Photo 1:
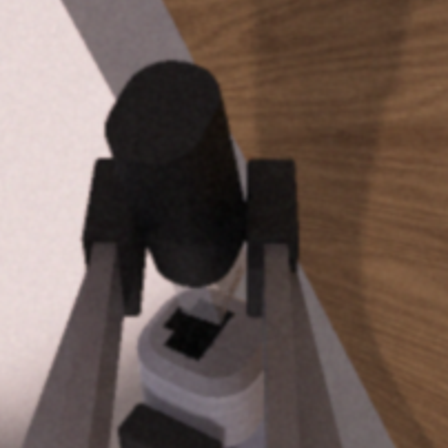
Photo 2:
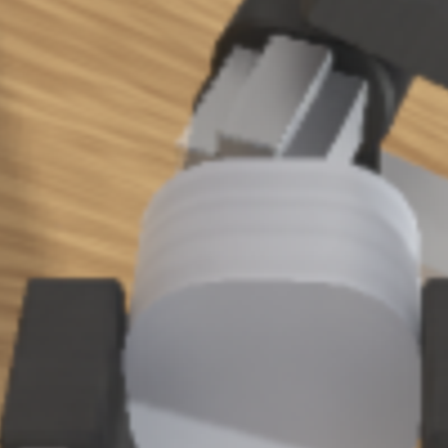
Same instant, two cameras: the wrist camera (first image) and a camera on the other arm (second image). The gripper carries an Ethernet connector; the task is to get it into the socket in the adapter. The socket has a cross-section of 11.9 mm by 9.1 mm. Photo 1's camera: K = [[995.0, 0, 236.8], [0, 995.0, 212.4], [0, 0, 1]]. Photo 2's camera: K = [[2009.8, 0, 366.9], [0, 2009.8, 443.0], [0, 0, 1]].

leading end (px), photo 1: (216, 288)
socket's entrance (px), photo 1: (199, 329)
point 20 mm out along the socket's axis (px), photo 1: (196, 243)
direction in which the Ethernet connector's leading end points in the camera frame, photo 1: [0.13, 0.54, 0.83]
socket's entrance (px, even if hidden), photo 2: (285, 239)
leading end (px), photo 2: (242, 195)
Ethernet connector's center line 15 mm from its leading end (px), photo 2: (299, 93)
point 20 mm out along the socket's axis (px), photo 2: (294, 90)
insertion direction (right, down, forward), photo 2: [-0.01, 0.70, -0.71]
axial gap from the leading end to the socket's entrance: 7 mm
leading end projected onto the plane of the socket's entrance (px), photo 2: (237, 250)
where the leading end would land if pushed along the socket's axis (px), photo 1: (216, 316)

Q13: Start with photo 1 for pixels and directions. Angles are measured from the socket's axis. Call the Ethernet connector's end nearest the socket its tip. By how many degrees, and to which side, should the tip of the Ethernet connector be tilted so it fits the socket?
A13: 8° to the left

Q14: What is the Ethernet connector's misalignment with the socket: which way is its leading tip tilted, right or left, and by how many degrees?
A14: Right, 8 degrees

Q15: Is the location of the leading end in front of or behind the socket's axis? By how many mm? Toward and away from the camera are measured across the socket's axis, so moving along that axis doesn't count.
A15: 3 mm behind

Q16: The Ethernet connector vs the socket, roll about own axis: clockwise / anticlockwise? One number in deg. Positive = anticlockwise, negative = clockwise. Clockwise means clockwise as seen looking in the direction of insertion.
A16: 6

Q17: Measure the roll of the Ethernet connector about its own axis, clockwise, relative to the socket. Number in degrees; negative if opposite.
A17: -6

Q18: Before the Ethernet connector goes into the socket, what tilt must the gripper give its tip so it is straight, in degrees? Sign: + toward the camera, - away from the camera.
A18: +14°

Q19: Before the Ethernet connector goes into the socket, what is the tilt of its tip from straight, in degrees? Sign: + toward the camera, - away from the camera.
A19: -14°

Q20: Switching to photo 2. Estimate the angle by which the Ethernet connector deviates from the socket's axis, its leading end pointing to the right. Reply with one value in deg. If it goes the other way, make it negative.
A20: -16
